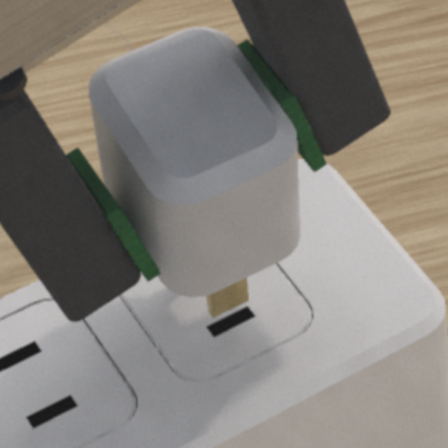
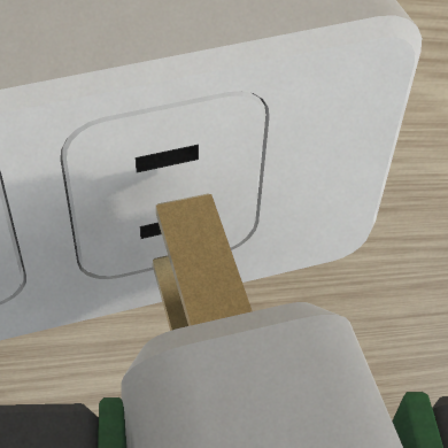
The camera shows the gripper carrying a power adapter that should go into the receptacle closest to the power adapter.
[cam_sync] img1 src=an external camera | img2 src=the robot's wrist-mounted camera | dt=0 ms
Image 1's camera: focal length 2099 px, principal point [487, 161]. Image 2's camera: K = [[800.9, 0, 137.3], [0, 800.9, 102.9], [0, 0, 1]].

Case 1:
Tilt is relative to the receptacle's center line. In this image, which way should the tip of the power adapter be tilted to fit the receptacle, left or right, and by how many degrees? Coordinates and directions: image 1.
Right, 2.5 degrees

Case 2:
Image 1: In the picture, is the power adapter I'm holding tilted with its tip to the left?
Yes

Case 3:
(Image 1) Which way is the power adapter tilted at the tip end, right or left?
Left

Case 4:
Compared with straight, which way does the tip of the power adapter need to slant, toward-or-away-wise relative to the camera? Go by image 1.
Toward the camera

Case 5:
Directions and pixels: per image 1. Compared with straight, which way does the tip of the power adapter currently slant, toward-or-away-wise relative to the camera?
Away from the camera

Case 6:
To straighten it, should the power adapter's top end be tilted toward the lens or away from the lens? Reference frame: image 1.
Away from the lens, 7.7 degrees.
